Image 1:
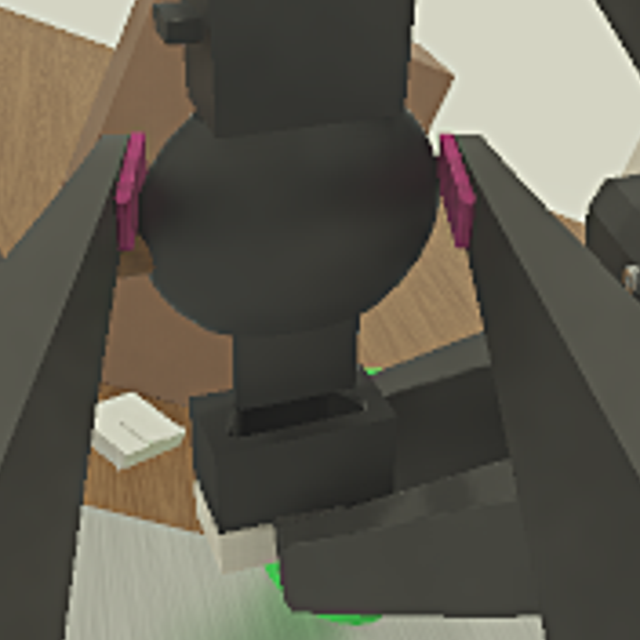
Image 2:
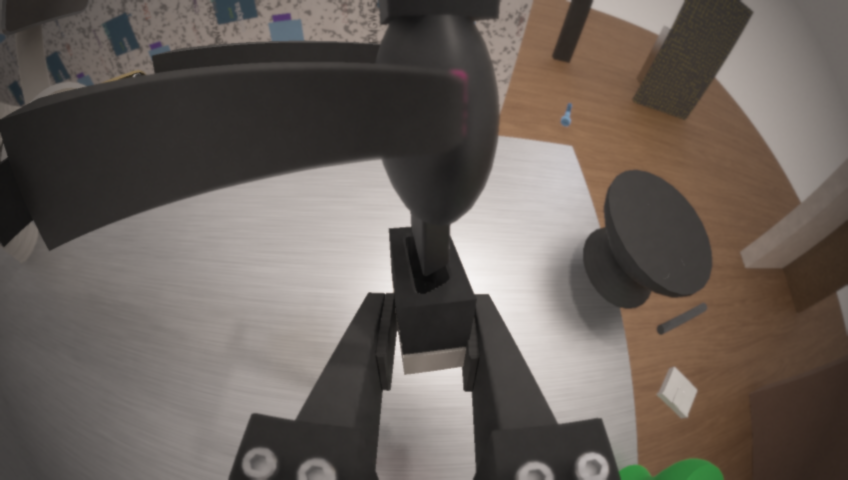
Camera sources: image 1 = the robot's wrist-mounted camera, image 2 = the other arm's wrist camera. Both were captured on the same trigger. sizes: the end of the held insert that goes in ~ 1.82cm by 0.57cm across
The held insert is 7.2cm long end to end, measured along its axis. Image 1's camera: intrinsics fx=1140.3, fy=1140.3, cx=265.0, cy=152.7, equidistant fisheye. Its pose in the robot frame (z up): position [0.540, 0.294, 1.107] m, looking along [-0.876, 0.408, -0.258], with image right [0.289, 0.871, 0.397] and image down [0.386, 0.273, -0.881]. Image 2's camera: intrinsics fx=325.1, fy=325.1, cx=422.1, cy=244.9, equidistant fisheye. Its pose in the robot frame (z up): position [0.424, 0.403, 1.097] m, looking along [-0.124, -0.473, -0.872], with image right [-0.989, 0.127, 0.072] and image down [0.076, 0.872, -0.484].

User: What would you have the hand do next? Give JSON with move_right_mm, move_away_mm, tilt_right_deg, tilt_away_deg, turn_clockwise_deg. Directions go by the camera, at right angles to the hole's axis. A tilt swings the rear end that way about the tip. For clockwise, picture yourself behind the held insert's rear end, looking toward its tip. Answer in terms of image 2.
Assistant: {"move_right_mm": -0.5, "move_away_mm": -0.1, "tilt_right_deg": 1, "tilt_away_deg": 1, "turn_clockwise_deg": 0}
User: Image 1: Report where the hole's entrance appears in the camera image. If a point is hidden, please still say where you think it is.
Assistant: (291, 407)
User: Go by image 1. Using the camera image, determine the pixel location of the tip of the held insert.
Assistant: (290, 388)
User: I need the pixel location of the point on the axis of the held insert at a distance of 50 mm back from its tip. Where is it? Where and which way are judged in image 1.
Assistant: (294, 57)
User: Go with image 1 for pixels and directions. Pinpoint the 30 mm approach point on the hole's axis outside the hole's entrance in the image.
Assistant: (290, 222)
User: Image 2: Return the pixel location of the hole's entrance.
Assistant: (426, 258)
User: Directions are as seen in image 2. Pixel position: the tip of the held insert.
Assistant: (429, 247)
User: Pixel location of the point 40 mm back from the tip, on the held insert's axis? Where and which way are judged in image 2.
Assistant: (428, 42)
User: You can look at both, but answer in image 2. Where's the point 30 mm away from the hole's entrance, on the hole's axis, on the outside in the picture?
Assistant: (429, 118)
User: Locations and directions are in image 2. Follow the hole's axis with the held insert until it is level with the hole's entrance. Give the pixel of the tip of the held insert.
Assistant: (429, 258)
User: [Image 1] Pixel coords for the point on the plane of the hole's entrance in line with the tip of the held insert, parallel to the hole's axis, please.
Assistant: (290, 405)
